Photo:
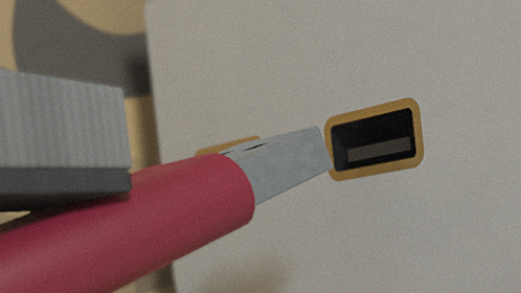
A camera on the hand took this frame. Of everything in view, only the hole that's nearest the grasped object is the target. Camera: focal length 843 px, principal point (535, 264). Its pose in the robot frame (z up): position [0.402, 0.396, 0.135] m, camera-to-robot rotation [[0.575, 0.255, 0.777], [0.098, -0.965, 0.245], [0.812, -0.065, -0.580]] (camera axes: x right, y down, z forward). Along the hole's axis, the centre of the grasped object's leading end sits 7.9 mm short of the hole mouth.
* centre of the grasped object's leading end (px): (286, 155)
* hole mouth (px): (371, 141)
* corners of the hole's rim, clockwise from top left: (329, 126), (412, 106), (417, 157), (334, 172)
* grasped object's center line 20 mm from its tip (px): (122, 227)
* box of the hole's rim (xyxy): [329, 106, 417, 172]
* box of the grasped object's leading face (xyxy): [240, 124, 335, 182]
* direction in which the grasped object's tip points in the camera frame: [0.47, -0.41, 0.78]
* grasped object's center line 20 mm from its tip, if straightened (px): (93, 149)
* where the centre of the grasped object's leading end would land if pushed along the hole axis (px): (344, 156)

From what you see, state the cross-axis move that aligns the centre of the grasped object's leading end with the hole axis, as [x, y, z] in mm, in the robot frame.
[-0.4, 1.0, 4.5]

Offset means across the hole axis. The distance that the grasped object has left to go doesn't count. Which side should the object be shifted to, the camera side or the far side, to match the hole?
The camera side, 4 mm.

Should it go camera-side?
Yes.

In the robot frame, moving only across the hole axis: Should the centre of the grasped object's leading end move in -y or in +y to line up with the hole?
+y

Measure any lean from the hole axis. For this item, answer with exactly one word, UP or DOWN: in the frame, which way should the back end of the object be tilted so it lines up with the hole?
UP

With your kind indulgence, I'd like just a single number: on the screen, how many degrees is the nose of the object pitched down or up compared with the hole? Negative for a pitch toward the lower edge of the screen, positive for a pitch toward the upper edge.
+19°

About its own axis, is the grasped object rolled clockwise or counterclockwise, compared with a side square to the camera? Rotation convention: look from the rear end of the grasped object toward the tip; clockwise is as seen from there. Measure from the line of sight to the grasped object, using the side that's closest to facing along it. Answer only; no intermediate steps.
clockwise

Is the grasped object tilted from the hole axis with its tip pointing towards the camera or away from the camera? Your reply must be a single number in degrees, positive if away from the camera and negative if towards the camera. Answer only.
+6

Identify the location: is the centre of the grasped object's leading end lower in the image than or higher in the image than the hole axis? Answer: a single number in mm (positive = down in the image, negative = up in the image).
+2

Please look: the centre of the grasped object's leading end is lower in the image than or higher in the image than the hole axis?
lower
